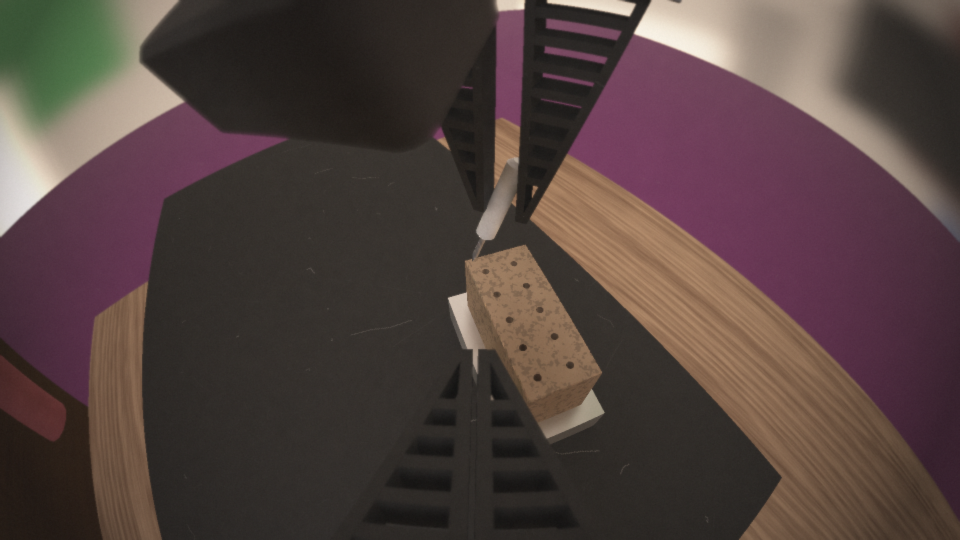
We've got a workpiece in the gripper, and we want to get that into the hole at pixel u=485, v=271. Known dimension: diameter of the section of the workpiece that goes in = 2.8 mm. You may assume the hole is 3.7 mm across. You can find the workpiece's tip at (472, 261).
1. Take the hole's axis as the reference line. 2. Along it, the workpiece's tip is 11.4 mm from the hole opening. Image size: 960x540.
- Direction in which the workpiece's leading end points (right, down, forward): [-0.31, 0.67, 0.67]
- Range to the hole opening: 19.1 cm
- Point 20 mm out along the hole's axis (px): (485, 244)
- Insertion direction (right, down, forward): [0.03, 0.67, 0.74]
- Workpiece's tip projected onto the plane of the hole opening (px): (472, 276)
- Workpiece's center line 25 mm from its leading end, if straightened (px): (470, 223)

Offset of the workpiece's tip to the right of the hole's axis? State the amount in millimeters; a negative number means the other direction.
-6.8

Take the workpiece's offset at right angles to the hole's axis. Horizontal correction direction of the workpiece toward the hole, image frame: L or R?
R

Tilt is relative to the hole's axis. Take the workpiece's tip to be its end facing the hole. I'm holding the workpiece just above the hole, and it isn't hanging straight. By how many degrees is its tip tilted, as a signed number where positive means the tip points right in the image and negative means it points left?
-19.9°

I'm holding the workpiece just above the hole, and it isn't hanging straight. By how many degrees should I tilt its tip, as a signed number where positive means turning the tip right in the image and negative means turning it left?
19.9°

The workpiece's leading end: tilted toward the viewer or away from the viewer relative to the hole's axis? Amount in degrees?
2.5° toward

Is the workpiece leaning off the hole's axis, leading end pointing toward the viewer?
Yes

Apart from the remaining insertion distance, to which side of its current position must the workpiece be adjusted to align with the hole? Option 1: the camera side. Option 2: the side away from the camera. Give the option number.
2
